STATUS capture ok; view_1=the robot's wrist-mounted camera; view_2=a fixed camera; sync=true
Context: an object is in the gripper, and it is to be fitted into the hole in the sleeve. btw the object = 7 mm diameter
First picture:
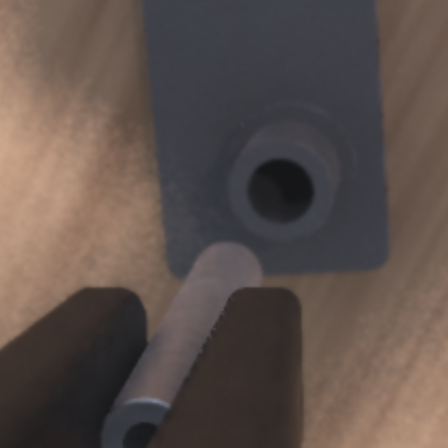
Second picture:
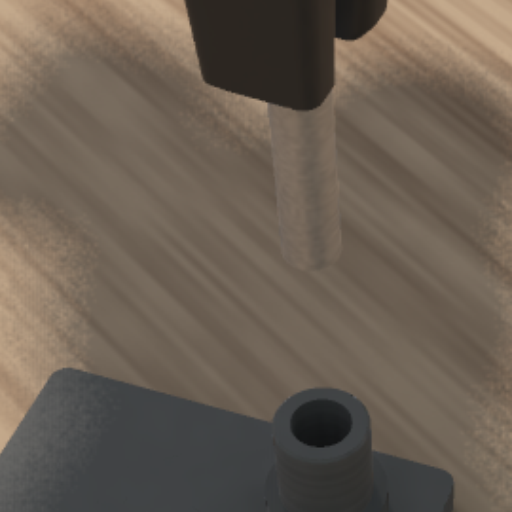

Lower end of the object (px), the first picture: (227, 274)
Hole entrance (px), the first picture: (280, 191)
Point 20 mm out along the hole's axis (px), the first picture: (265, 225)
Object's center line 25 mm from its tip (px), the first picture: (195, 342)
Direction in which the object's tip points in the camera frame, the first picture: [0.00, -0.26, 0.97]
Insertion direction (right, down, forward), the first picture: [0.00, -0.26, 0.97]
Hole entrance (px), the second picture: (321, 423)
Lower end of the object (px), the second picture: (311, 249)
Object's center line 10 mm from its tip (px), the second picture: (306, 185)
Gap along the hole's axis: 35.5 mm
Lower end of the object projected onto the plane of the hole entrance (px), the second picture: (326, 440)
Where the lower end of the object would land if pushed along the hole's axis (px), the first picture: (261, 206)
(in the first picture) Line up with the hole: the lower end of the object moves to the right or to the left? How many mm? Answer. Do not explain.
Right, 2.5 mm
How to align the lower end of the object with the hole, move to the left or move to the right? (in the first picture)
Right
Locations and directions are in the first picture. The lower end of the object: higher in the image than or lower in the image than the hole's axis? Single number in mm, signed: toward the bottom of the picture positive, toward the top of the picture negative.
1.9
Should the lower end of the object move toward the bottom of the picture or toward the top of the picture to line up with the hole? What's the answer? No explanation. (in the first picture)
Up
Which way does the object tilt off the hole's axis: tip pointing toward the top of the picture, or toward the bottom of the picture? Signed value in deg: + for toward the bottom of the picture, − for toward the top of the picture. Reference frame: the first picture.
0
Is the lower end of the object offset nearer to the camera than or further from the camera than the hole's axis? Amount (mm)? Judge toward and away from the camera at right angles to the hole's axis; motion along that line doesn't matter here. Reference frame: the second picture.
Nearer, 3.1 mm
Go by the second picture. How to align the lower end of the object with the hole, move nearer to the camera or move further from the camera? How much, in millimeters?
Further, 3.1 mm
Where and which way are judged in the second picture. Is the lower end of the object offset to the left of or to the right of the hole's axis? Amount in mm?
Right, 0.5 mm
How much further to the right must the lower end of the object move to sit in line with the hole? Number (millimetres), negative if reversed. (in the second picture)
-0.5
